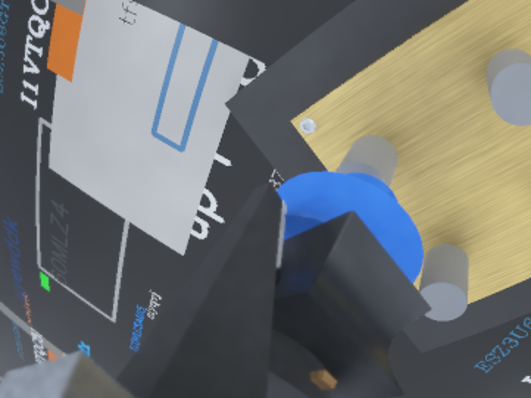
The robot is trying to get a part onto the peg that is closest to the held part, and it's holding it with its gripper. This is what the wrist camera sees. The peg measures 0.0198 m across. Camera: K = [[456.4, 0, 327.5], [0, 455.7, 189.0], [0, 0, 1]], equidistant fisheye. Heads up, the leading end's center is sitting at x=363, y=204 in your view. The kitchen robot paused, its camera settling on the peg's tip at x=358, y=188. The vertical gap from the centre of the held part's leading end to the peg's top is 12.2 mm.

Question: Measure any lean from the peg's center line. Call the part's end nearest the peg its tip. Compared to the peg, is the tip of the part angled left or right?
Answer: Right.

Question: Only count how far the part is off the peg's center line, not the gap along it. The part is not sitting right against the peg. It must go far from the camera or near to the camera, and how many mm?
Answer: Far from the camera, by 2.4 mm.

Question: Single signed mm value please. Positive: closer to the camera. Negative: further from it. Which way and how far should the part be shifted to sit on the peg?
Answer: -2.4

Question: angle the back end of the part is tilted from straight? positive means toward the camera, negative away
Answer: -9.7°

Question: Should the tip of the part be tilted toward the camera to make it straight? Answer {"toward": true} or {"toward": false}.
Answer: {"toward": false}
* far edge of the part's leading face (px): x=351, y=228
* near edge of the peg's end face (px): x=369, y=165
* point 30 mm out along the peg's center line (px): x=336, y=234
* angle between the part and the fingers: 23.6°
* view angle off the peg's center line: 29.5°
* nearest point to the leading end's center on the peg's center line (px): x=350, y=205
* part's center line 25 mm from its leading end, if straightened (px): x=344, y=247
